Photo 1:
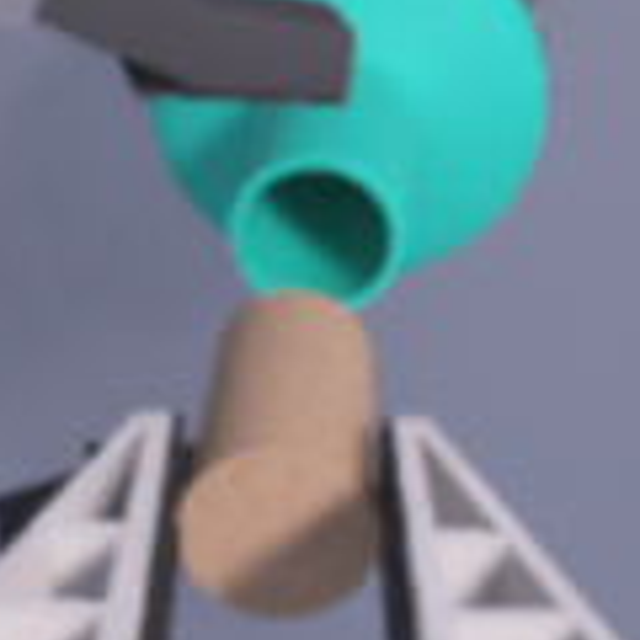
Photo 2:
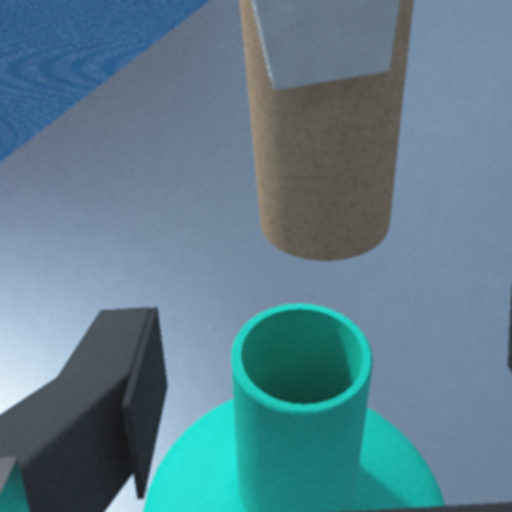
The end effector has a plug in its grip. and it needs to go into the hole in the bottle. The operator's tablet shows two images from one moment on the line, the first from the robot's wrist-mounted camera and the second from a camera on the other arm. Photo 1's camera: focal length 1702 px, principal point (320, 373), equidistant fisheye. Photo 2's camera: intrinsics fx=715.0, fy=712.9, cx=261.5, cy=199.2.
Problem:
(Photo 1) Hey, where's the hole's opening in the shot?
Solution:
(316, 237)
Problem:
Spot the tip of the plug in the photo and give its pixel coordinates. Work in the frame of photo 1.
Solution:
(293, 359)
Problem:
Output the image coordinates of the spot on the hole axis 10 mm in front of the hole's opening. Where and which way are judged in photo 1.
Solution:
(309, 271)
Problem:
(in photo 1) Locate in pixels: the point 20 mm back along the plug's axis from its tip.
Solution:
(285, 445)
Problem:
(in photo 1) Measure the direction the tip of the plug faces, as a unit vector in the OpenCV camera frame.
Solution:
[0.03, -0.48, 0.88]
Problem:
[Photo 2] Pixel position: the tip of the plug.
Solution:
(324, 220)
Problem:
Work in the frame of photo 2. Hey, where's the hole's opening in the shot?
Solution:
(301, 353)
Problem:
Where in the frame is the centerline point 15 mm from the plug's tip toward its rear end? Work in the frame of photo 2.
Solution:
(325, 127)
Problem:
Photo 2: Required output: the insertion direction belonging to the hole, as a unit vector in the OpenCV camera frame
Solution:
[0.01, 0.79, 0.61]
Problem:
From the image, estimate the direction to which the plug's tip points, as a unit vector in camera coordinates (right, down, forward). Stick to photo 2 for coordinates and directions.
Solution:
[0.05, 0.82, 0.57]
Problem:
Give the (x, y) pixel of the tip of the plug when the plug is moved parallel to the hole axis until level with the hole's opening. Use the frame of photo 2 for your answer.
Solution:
(316, 352)
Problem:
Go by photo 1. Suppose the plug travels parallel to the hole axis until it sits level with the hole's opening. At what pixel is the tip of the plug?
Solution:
(314, 254)
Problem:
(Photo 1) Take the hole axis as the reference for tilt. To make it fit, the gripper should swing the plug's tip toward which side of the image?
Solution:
Right
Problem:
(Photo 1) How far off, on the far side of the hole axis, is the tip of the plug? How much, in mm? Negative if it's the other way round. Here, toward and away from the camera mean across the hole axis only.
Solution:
2.4
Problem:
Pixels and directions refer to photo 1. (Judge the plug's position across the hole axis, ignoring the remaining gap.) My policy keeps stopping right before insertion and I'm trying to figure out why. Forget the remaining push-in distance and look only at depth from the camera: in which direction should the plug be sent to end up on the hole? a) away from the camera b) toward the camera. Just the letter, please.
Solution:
b
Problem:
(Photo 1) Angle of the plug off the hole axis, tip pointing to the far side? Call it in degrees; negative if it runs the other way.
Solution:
2
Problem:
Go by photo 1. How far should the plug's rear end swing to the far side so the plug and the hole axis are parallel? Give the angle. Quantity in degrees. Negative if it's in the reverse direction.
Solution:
2
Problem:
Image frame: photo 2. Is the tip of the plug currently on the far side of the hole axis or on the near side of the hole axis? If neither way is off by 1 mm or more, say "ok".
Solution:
ok
